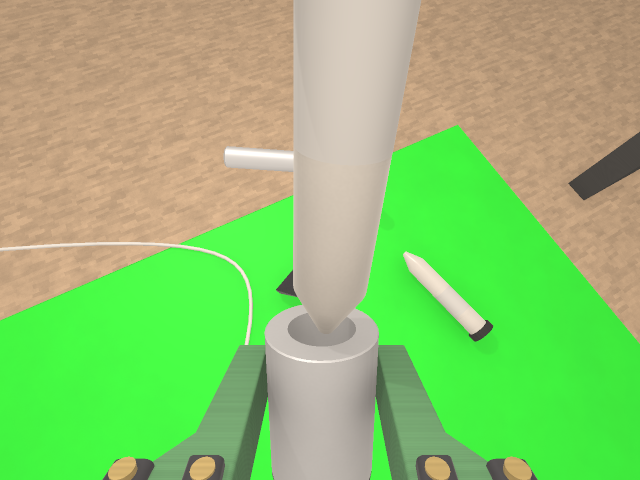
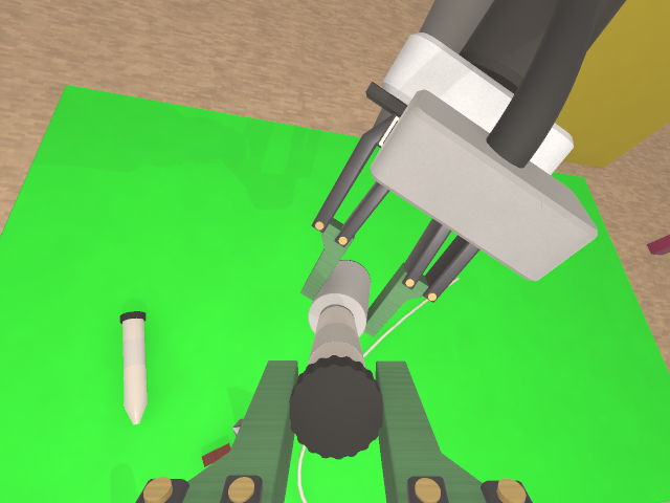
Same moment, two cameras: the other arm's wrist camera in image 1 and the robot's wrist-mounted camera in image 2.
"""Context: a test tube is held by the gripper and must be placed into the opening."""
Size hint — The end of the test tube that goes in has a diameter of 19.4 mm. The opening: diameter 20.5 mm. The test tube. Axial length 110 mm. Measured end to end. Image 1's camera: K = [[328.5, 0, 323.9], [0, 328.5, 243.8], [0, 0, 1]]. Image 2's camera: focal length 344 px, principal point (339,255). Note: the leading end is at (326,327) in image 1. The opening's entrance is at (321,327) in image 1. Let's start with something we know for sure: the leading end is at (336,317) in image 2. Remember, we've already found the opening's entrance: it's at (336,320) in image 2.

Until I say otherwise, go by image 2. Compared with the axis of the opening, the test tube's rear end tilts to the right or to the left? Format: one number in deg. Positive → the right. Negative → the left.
3
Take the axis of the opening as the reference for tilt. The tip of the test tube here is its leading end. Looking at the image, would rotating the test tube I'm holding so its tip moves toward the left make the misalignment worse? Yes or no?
Yes
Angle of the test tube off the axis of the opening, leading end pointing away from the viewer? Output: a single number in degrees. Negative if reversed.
20
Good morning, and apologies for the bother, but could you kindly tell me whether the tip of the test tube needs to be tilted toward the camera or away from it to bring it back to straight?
Toward
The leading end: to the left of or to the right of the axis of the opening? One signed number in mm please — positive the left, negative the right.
1
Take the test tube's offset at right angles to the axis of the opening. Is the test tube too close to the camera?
Yes.
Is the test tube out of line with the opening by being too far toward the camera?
Yes
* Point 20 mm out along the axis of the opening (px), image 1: (321,264)
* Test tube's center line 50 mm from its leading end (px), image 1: (341,166)
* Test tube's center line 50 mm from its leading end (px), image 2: (336,342)
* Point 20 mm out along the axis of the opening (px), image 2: (331,340)
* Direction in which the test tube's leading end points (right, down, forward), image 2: [-0.01, -0.04, 1.00]
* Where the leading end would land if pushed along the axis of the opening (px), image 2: (336,316)
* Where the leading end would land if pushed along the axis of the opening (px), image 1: (326,330)
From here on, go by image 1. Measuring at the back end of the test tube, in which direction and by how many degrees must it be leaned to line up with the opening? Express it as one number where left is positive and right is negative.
+3°
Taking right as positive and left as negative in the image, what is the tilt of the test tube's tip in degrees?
-3°
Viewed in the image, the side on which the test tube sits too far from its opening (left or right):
Right
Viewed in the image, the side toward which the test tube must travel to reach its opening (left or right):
Left
